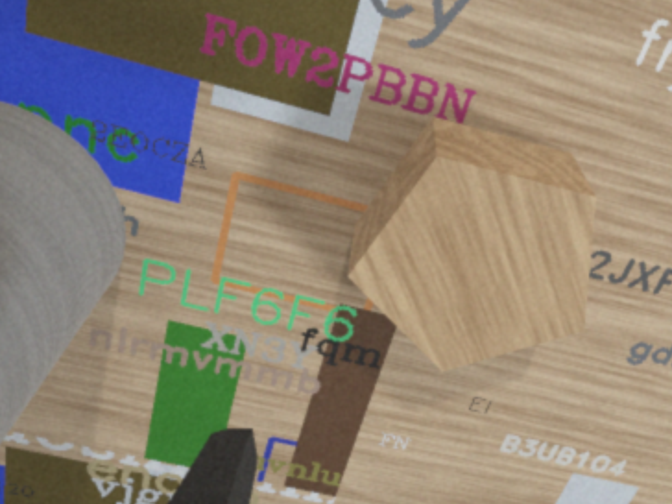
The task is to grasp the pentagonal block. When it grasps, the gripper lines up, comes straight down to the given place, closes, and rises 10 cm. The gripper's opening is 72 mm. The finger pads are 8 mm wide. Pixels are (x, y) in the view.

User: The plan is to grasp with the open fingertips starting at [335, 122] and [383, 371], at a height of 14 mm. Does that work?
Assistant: No
